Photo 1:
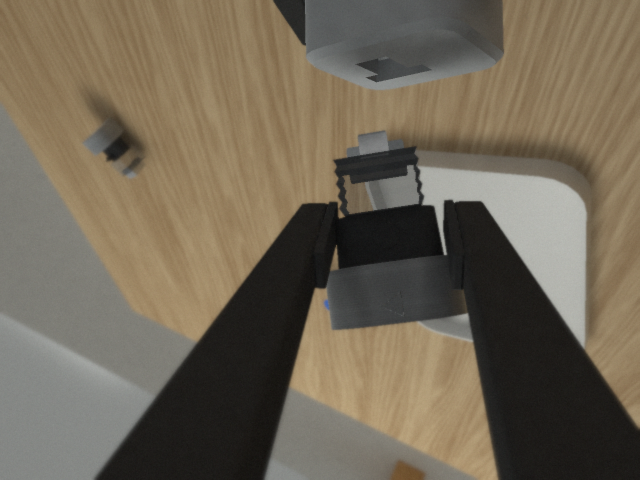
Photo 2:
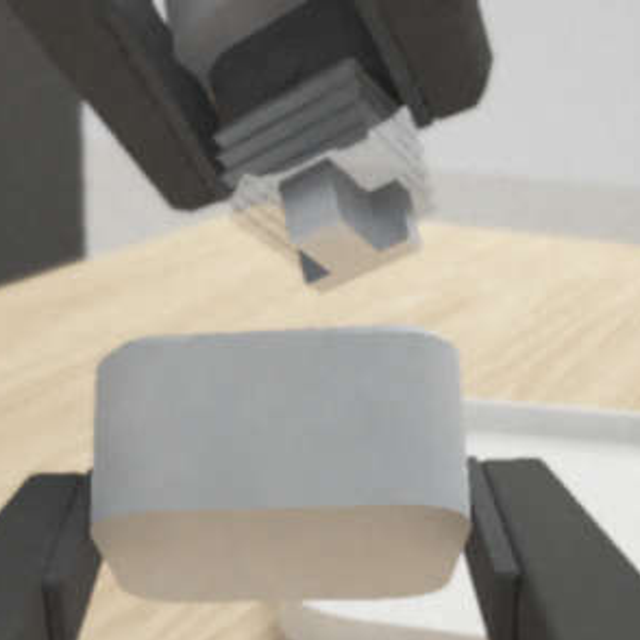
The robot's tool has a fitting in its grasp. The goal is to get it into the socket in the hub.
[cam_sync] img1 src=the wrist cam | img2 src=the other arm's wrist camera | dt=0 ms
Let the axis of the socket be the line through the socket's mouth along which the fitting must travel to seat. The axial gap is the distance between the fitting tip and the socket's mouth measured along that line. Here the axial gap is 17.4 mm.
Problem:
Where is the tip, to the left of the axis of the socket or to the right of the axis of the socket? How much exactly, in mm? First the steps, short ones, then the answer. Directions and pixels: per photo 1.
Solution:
Tip at (373, 140), socket at (387, 68)
Gap along the axis ≈ 17.4 mm
Pushed straight in, it lands at (372, 69)
Its miss has a component of 15.6 px to the left
Scale that way ≈ 4.09 px/mm
Offset = 15.6 / 4.09 = 3.8 mm
Answer: Left, 3.8 mm

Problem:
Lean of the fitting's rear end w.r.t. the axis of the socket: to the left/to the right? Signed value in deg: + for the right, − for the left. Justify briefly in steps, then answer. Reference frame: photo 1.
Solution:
Tip at (373, 140)
30 mm back along its center line: (390, 260)
If it were straight, that would be at (375, 262)
The difference has a component of 14.9 px to the right
At about 4.14 px/mm, that's 14.9 / 4.14 = 3.6 mm
Its rear end leans asin(3.6 / 30) = 7° that way, so its tip points to the left
Answer: +7

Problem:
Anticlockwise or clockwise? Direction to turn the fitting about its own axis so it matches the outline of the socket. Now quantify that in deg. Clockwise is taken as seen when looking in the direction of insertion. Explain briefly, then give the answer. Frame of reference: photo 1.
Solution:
Across its tip, its midline runs from (345, 144) to (401, 135)
Matched to the socket, that would run from (350, 147) to (397, 132)
So it's rolled about 28° clockwise
Answer: Anticlockwise, 28 deg

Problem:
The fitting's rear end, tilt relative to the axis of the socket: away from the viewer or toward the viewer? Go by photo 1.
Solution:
Toward
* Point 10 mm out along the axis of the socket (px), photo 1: (388, 109)
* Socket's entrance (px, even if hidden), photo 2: (318, 392)
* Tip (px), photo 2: (343, 253)
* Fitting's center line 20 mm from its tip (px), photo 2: (314, 115)
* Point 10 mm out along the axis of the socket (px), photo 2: (316, 316)
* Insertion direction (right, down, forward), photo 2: [-0.03, 0.95, -0.31]
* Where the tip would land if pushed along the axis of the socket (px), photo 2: (348, 385)
